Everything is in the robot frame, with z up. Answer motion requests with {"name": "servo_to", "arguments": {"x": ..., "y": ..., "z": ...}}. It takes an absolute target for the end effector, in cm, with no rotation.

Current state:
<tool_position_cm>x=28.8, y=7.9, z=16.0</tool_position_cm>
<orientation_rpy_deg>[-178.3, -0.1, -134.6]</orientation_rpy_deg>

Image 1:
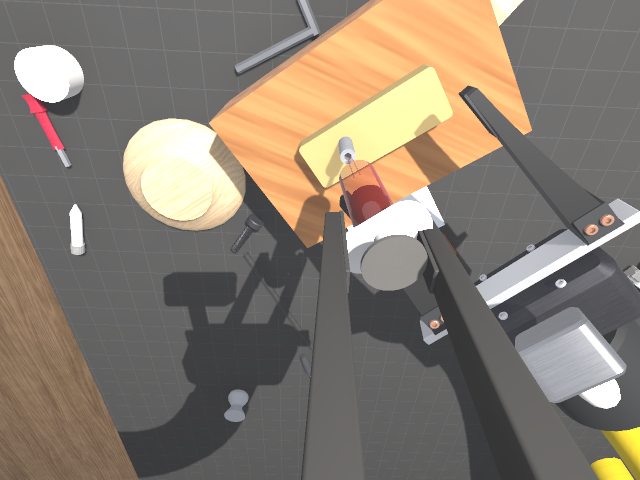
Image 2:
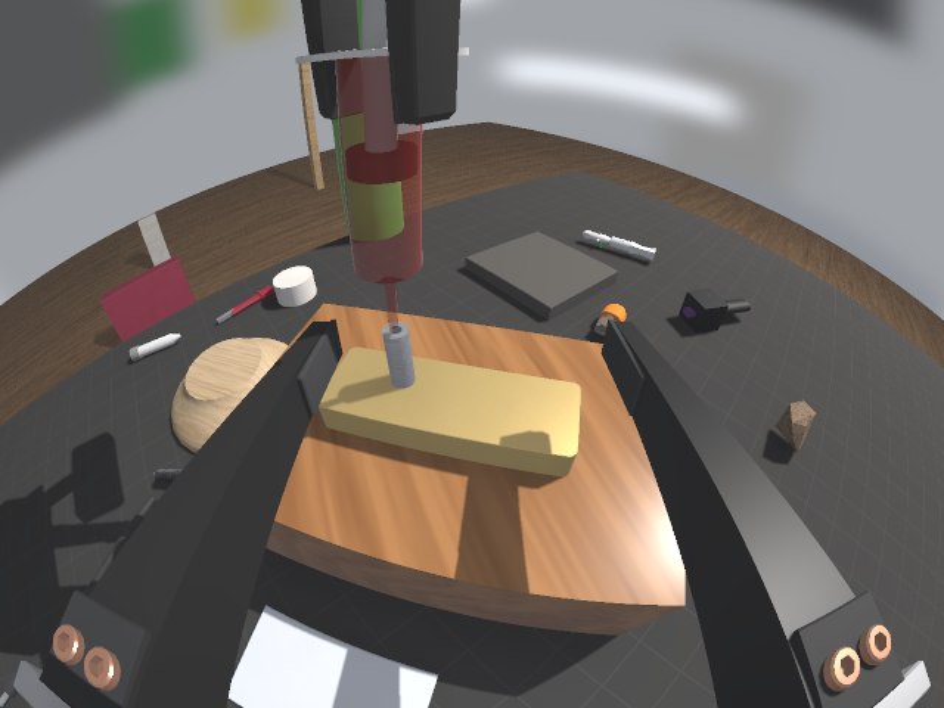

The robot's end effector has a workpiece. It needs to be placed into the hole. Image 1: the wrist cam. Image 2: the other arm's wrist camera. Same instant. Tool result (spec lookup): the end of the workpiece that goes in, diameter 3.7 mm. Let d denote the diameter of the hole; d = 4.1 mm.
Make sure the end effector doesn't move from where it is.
{"name": "servo_to", "arguments": {"x": 28.8, "y": 7.9, "z": 16.0}}
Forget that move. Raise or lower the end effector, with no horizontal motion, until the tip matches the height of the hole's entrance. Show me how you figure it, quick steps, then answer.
Now at x=28.8, y=7.9, z=16.0
Move by x=0.0, y=0.0, z=-0.3
x: 28.8 + 0.0 = 28.8
y: 7.9 + 0.0 = 7.9
z: 16.0 - 0.3 = 15.7
Final answer: {"name": "servo_to", "arguments": {"x": 28.8, "y": 7.9, "z": 15.7}}
